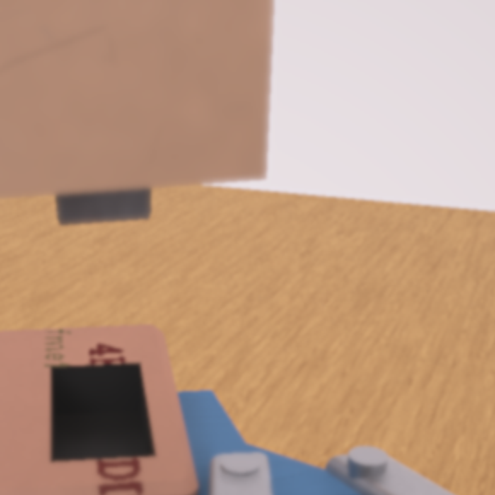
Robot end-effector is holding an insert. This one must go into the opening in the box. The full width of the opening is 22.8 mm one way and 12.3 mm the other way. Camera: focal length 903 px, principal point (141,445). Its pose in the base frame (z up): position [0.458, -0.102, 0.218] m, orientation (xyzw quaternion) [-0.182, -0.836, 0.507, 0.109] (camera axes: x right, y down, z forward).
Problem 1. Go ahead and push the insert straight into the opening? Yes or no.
Yes. It's lined up and straight, so slide it straight in.
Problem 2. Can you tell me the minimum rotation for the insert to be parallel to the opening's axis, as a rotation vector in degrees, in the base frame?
[-1, -1, 0]
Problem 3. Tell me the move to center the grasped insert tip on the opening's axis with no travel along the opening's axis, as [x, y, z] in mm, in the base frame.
[1.1, 0.5, -0.1]
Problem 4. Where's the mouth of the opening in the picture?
(99,408)
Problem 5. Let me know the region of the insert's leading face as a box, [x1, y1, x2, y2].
[54, 163, 148, 225]
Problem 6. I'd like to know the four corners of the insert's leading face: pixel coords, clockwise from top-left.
(54,168), (130,163), (148,218), (60,225)
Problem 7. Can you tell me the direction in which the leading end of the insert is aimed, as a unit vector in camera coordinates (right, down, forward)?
[0.03, 0.83, 0.56]
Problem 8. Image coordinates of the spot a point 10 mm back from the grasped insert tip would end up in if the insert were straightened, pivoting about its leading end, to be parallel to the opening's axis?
(94,97)
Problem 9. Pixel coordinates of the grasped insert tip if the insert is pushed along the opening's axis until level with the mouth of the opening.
(105,404)
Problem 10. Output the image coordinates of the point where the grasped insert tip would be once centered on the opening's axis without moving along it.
(90,194)
